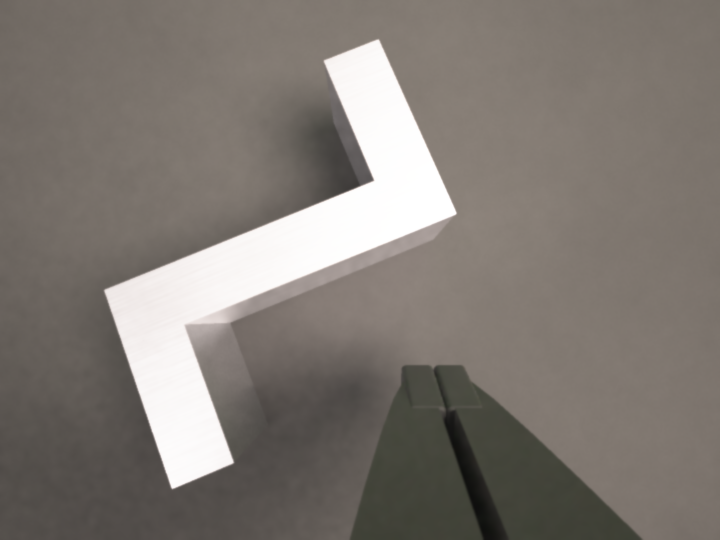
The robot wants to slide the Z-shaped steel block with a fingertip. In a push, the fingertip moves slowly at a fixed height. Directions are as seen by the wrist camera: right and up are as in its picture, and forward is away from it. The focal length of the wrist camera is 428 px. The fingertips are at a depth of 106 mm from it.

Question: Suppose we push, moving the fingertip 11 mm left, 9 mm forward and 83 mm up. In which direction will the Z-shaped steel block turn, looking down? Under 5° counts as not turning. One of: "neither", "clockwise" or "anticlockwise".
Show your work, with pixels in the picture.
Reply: The push goes from (431, 397) to (385, 80).
In the picture, it goes mostly up.
The center of mass is at (293, 261). Projected to the push's height, it's at (288, 257).
The push's line passes right of the center of mass.
Pushing up, right of the center of mass, turns it counterclockwise.
Answer: anticlockwise

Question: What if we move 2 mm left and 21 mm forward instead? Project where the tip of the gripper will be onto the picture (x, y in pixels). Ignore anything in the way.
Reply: (413, 376)

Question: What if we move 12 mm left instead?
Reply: (383, 397)

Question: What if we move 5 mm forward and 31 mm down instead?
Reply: (428, 510)

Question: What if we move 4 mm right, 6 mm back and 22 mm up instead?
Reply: (454, 312)
